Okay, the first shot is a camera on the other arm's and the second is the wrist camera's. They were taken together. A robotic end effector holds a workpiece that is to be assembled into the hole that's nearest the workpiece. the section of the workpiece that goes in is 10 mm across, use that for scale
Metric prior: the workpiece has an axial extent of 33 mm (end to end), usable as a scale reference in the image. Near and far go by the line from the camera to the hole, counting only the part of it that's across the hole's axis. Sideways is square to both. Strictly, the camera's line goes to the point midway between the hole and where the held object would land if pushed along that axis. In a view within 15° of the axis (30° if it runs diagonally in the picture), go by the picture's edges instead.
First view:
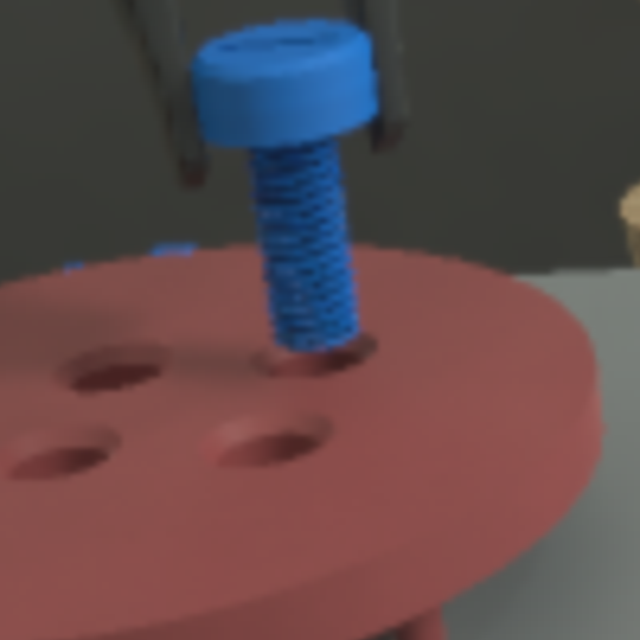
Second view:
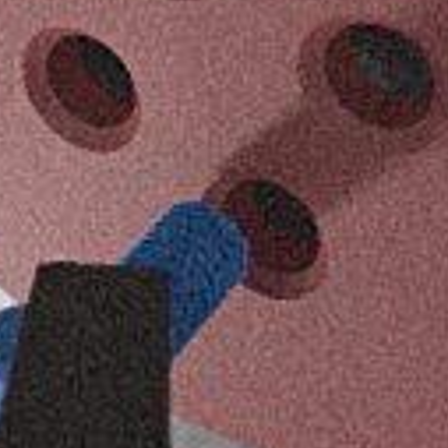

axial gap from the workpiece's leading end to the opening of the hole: 4 mm
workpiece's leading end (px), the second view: (206, 241)
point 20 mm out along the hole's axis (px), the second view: (157, 360)
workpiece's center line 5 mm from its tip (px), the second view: (181, 270)
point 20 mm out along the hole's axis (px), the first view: (289, 180)
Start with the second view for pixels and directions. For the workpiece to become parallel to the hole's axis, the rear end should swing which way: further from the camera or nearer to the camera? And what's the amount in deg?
0 degrees
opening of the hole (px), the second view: (262, 237)
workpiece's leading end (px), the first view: (316, 335)
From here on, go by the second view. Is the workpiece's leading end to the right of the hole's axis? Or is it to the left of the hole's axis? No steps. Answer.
left
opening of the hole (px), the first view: (313, 353)
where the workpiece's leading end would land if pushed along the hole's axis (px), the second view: (224, 222)
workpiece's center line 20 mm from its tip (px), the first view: (292, 159)
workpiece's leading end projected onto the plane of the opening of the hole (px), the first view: (321, 365)
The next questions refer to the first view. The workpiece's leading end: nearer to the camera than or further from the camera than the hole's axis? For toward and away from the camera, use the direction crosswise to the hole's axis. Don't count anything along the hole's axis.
nearer
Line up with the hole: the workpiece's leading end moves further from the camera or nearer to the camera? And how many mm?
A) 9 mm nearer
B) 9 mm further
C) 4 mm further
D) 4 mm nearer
C
